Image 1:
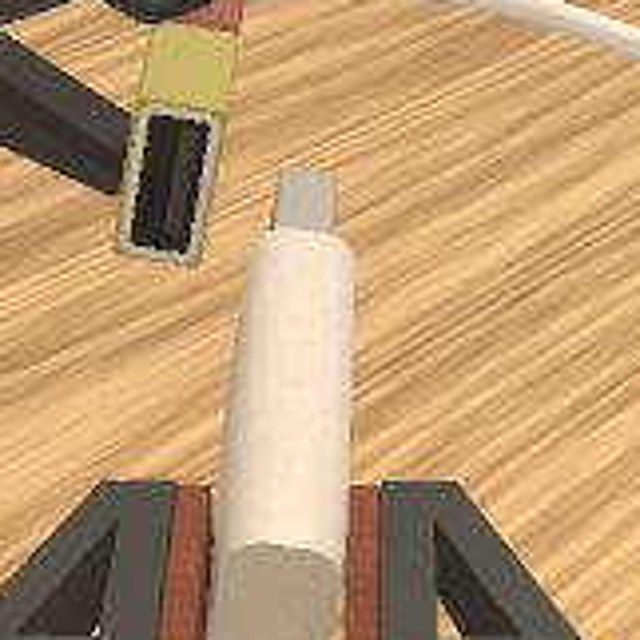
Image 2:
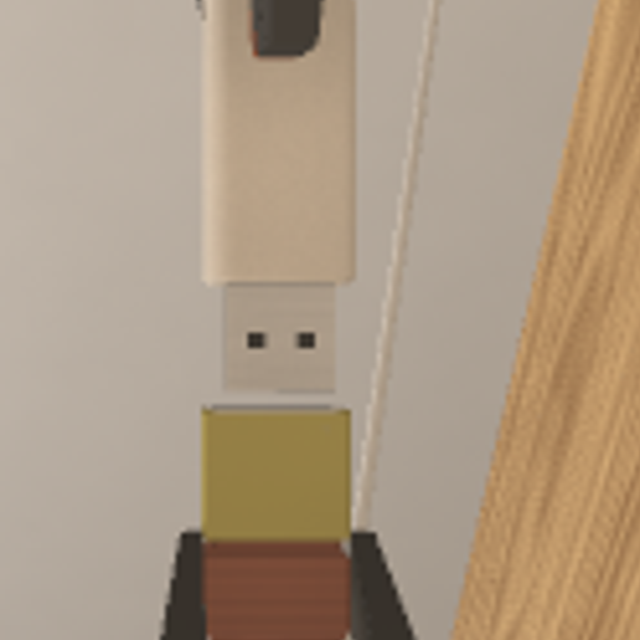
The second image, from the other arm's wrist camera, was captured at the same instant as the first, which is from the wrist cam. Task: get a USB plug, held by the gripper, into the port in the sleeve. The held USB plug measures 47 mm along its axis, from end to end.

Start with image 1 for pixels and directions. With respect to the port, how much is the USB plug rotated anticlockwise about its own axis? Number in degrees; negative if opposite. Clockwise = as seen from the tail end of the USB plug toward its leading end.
1
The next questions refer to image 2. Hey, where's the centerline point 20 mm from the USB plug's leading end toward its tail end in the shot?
(279, 212)
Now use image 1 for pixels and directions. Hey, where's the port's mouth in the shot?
(169, 184)
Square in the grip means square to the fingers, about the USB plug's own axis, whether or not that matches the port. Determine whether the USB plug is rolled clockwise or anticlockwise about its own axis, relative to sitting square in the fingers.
Clockwise
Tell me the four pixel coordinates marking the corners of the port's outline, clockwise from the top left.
(149, 112), (211, 122), (187, 254), (128, 244)
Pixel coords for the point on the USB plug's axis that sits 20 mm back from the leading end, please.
(286, 385)
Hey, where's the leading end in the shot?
(297, 233)
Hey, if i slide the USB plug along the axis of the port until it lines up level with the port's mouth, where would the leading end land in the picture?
(297, 224)
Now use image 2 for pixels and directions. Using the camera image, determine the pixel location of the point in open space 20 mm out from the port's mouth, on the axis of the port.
(273, 215)
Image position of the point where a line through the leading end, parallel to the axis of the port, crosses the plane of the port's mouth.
(279, 404)
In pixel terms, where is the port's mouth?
(273, 409)
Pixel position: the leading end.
(279, 391)
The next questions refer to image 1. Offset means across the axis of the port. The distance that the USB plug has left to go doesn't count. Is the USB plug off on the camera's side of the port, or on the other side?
the other side
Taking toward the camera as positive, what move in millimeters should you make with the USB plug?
2.2 mm
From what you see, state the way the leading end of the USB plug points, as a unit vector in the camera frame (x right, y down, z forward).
[0.01, -0.49, 0.87]
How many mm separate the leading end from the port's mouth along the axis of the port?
1.4 mm
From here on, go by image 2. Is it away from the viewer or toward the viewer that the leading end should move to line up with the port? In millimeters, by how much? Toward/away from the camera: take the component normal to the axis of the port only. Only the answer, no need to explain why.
10.6 mm toward
